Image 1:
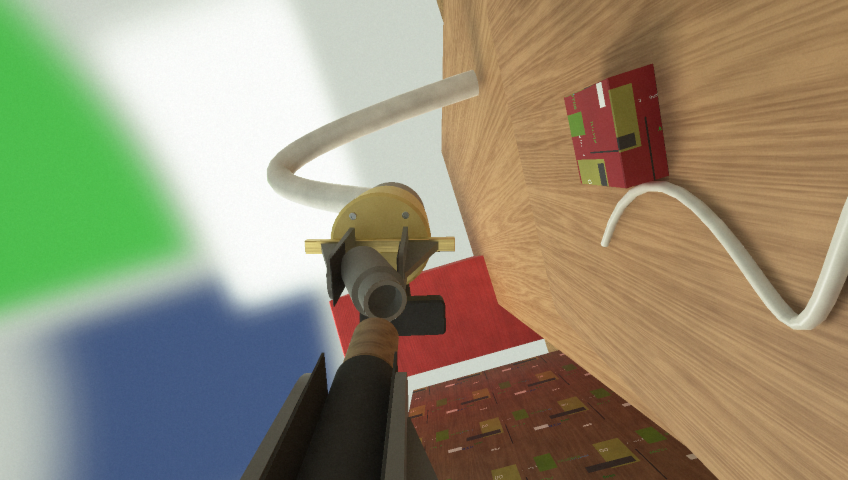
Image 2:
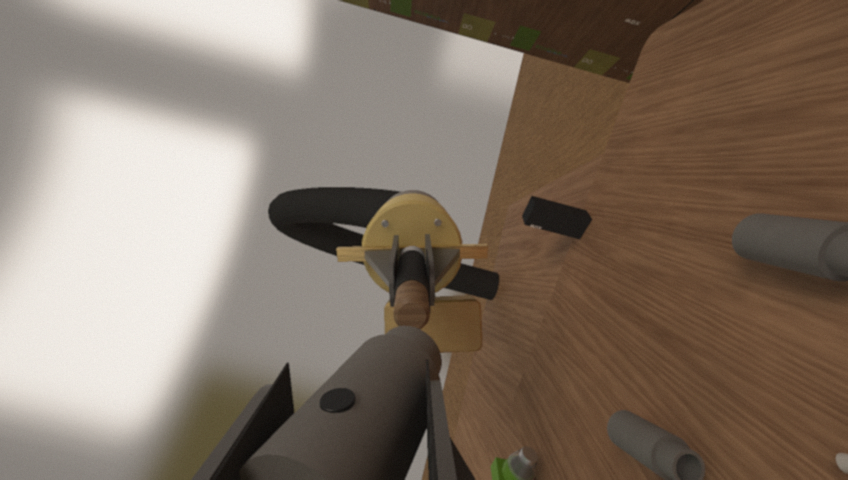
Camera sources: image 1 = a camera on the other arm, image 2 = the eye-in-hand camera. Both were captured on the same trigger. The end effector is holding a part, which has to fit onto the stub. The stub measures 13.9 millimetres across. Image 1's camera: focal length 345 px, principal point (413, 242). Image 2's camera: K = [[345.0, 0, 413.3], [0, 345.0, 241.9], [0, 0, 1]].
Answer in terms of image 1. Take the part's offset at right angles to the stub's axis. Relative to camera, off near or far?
Far

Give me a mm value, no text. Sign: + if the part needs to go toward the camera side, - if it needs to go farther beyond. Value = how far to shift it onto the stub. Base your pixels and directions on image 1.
3

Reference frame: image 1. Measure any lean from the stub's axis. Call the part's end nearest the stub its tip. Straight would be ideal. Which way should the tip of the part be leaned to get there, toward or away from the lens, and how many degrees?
Away from the lens, 5°

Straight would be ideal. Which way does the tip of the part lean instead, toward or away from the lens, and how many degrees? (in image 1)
Toward the lens, 5°

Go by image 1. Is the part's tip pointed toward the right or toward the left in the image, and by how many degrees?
Toward the right, 19°

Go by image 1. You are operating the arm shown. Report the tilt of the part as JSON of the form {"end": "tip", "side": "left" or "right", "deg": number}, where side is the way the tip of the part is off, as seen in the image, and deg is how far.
{"end": "tip", "side": "right", "deg": 19}
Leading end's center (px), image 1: (385, 301)
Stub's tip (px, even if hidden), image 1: (376, 335)
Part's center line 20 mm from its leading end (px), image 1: (374, 285)
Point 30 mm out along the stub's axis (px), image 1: (384, 297)
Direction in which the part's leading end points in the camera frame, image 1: [0.33, 0.21, -0.92]
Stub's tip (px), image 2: (411, 316)
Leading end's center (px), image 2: (410, 355)
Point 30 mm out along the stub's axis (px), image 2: (411, 360)
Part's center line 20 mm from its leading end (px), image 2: (380, 401)
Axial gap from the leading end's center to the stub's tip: 33 mm
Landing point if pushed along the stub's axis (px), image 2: (411, 308)
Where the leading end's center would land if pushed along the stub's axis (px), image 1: (376, 344)
